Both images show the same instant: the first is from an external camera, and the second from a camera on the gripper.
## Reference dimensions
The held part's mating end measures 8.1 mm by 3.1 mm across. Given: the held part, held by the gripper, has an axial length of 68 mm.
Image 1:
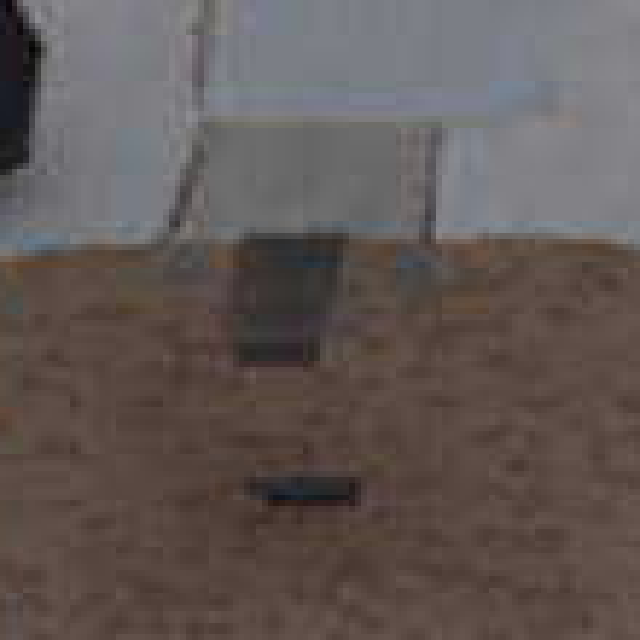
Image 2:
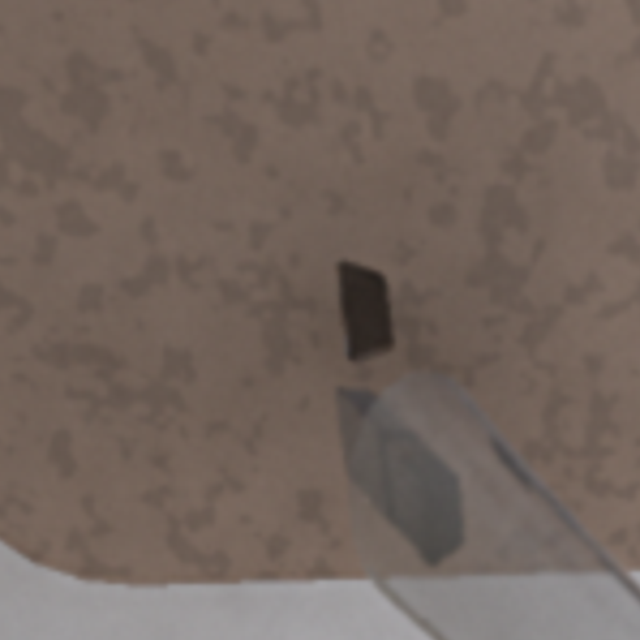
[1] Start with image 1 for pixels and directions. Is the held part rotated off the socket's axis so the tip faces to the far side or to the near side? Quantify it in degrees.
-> Far side, 30 degrees
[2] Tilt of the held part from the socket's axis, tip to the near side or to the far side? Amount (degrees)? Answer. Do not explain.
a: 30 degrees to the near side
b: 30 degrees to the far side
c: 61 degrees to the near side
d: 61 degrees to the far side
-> b
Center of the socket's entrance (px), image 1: (307, 492)
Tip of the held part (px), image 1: (274, 349)
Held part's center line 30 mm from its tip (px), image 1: (318, 139)
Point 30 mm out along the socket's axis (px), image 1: (344, 139)
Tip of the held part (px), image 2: (357, 427)
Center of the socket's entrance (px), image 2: (365, 312)
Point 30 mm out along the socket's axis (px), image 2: (328, 506)
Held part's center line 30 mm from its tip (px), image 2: (549, 625)
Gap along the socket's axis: 12.5 mm
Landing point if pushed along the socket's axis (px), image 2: (370, 352)
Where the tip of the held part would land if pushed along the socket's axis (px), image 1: (260, 493)
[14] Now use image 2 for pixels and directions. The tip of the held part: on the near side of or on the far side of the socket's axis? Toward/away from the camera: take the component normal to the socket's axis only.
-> Far side
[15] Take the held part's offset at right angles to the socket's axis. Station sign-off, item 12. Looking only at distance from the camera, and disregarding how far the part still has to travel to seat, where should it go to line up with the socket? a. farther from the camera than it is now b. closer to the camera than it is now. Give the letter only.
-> b
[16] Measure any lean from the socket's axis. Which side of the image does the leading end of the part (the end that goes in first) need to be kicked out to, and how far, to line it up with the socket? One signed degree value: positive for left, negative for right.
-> -30°
